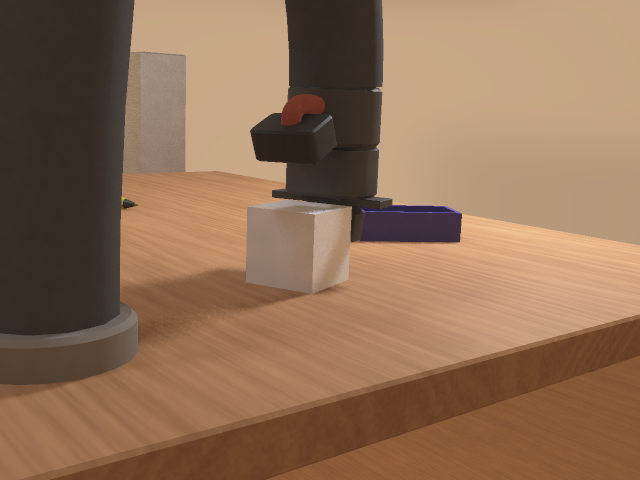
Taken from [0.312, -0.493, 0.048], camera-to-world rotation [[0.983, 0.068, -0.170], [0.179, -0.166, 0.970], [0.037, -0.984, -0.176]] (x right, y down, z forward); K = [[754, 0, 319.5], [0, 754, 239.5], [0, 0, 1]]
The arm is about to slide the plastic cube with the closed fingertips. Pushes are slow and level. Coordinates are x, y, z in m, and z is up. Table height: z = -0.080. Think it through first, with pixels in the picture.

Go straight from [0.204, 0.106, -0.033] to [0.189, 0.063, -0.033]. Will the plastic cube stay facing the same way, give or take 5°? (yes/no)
Center of mass: [299, 244]
Path: [317, 207] to [287, 213]
Looking along the push, its line passes 0.021 m right of the center of mass.
Pushing on the right turns it counterclockwise.
Answer: no
